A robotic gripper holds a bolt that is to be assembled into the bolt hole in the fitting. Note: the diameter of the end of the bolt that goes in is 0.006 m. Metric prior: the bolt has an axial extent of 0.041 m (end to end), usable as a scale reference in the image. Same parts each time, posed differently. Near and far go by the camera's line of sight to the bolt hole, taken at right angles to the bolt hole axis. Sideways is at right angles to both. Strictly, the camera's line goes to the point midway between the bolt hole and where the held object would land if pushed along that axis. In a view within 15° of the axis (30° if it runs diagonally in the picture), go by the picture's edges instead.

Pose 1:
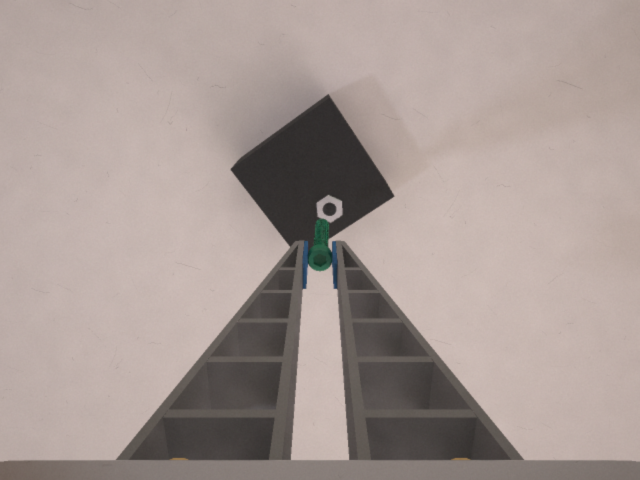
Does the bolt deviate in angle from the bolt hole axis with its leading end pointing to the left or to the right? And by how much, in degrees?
Right, 2°
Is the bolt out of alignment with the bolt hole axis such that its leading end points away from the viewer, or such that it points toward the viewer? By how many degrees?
0°
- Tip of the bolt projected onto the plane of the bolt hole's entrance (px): [322, 209]
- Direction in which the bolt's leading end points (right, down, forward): [0.03, -0.35, 0.94]
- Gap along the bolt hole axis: 24 mm

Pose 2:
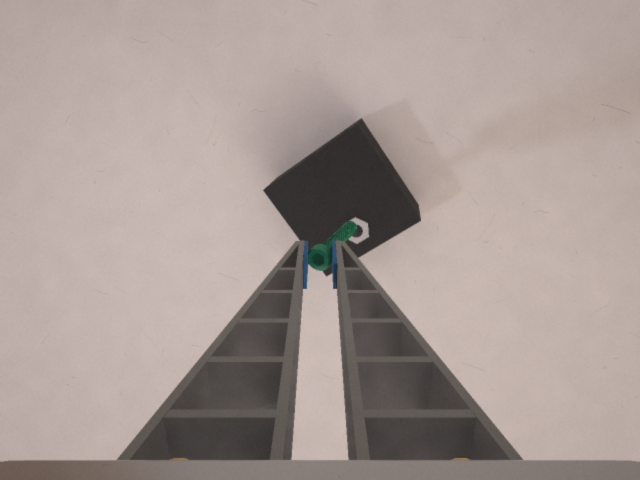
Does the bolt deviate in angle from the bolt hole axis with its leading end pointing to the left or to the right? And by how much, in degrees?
Right, 12°
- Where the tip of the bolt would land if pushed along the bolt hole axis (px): [356, 209]
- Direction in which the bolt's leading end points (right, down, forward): [0.35, -0.32, 0.88]
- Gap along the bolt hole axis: 28 mm

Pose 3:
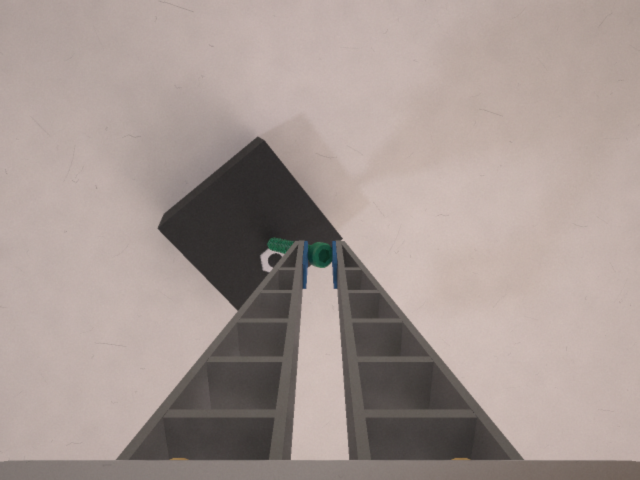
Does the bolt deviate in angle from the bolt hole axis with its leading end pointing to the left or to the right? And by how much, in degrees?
Left, 21°
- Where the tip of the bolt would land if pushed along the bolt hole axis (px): [272, 243]
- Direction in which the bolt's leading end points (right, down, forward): [-0.54, -0.10, 0.84]
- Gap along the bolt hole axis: 2 mm

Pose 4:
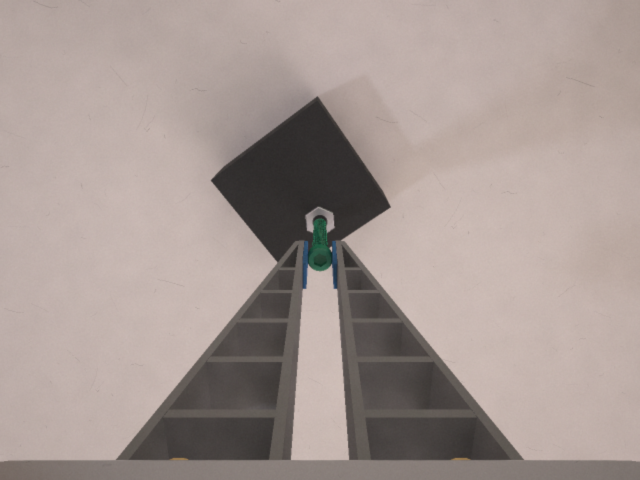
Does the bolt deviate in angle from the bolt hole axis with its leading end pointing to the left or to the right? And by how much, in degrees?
0°
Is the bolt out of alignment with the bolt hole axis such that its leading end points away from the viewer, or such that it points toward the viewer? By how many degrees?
0°
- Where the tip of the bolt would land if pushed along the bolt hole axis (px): [319, 222]
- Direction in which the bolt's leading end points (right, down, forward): [0.00, -0.35, 0.94]
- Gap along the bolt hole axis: 3 mm

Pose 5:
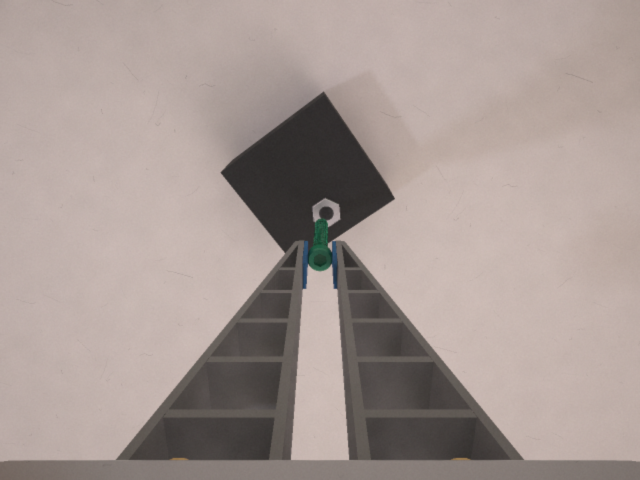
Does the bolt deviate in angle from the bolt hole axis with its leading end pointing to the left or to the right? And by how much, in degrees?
Right, 1°
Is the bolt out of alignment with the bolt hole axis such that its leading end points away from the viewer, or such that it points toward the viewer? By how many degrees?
0°
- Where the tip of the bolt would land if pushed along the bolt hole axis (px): [321, 217]
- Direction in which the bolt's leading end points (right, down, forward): [0.02, -0.35, 0.94]
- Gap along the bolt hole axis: 11 mm

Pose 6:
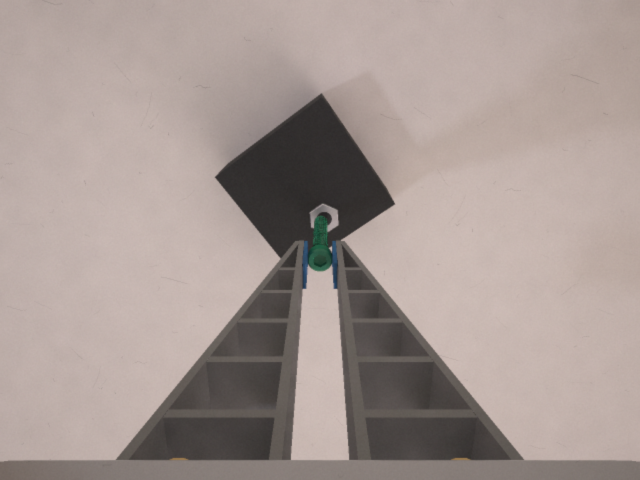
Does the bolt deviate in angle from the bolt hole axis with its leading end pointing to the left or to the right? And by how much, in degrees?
Right, 1°
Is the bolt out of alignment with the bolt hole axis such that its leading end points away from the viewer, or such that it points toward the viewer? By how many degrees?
Toward, 2°
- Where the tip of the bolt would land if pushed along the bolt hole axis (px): [320, 219]
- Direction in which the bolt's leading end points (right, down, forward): [0.01, -0.39, 0.92]
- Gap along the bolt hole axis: 3 mm

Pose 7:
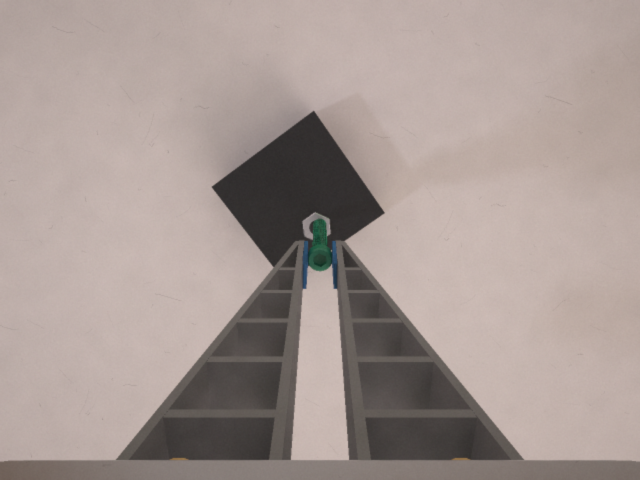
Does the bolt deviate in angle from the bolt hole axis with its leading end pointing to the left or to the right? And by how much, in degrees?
Right, 1°
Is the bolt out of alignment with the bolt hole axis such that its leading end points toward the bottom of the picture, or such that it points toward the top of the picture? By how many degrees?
Up, 7°
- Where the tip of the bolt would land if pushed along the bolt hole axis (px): [319, 220]
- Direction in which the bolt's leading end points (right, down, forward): [0.00, -0.35, 0.94]
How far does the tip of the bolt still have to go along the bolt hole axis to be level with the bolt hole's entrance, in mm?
Hard to tell from nearly end-on: probably 0 to 13 mm. A look from the side would help.

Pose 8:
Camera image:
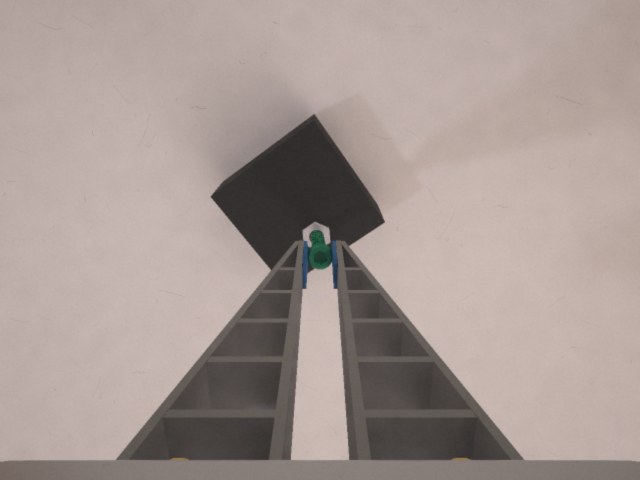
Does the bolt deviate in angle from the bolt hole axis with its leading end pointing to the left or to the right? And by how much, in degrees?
Left, 2°
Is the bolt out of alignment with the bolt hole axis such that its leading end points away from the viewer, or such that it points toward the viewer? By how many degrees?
Away, 9°
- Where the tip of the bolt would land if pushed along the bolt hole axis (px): [317, 230]
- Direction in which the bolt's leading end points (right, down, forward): [-0.03, -0.20, 0.98]
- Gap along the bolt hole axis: 8 mm
